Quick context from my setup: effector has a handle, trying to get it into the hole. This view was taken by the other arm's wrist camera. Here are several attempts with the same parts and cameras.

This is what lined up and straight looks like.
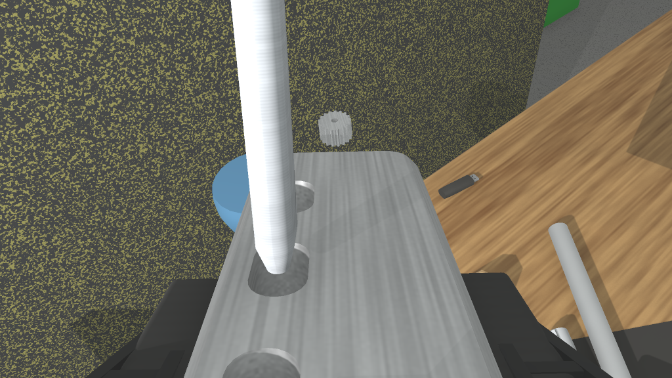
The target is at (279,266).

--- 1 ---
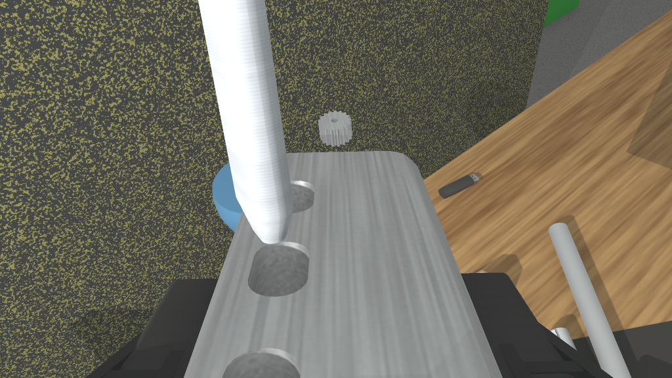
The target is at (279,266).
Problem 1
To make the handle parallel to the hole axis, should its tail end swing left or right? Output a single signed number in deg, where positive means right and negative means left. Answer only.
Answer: 4
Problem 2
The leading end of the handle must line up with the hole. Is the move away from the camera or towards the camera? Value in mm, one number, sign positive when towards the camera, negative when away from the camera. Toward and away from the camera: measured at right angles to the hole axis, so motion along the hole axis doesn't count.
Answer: -3.9
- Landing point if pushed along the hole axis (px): (273,284)
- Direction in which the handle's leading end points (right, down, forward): [0.09, 0.90, 0.42]

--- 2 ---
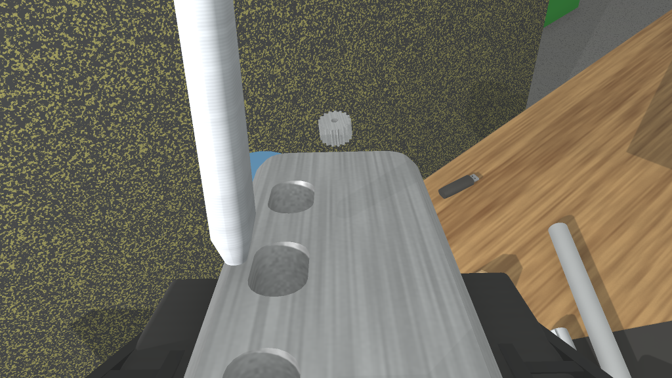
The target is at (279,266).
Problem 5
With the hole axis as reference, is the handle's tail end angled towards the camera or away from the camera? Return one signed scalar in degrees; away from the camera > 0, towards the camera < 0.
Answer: -1
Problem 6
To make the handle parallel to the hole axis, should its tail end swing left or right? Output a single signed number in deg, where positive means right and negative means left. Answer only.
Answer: 0
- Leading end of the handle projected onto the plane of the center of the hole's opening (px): (239,268)
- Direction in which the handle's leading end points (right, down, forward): [0.03, 0.90, 0.44]

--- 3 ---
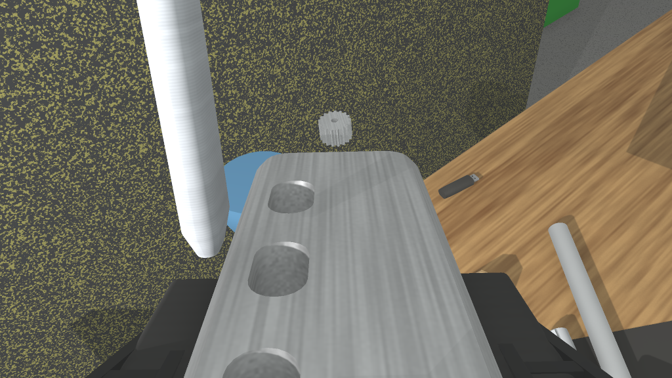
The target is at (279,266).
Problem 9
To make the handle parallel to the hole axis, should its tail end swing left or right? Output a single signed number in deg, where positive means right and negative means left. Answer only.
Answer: 1
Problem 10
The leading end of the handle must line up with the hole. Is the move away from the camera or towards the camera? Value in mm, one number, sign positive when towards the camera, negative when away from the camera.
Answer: 4.0
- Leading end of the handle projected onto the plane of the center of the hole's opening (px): (213,259)
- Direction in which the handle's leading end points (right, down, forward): [0.04, 0.91, 0.42]
